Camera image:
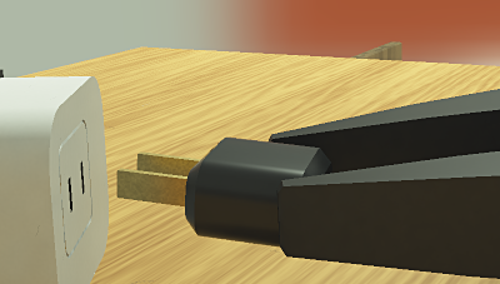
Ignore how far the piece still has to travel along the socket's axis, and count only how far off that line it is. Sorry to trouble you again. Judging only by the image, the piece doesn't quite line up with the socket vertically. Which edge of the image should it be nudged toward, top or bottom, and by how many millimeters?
Bottom, 2 mm
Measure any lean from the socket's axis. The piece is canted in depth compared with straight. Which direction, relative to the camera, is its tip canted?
Away from the camera
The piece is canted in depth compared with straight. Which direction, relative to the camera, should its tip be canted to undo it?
Toward the camera
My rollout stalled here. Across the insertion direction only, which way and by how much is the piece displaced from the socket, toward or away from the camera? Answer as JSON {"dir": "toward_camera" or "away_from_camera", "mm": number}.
{"dir": "away_from_camera", "mm": 15}
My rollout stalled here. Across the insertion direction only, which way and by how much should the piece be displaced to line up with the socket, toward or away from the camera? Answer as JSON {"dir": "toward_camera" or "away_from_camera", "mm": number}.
{"dir": "toward_camera", "mm": 15}
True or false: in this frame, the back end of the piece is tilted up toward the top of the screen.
False
